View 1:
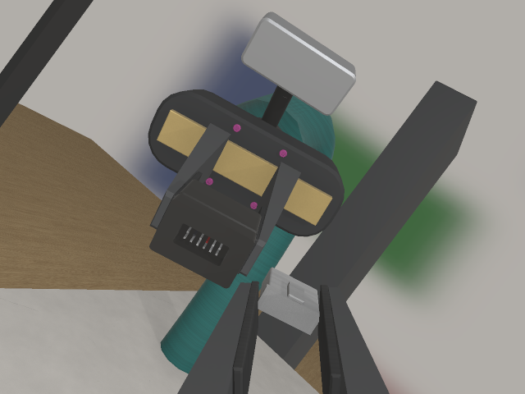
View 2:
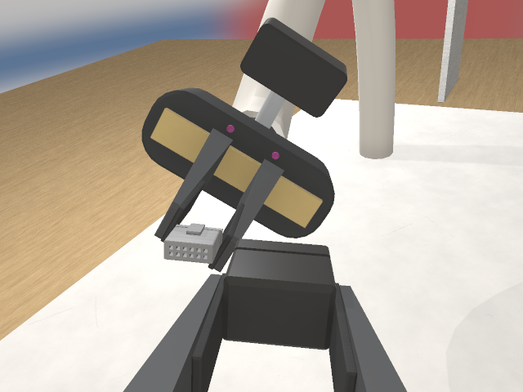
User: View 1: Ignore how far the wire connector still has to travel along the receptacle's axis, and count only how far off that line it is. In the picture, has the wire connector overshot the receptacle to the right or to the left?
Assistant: It has overshot to the right.
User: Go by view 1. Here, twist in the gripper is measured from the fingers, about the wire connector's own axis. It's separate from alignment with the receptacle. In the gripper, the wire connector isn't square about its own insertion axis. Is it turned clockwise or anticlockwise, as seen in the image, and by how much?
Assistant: clockwise, 26.4°
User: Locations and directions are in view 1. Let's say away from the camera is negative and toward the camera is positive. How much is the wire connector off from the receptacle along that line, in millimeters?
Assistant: -5.0 mm
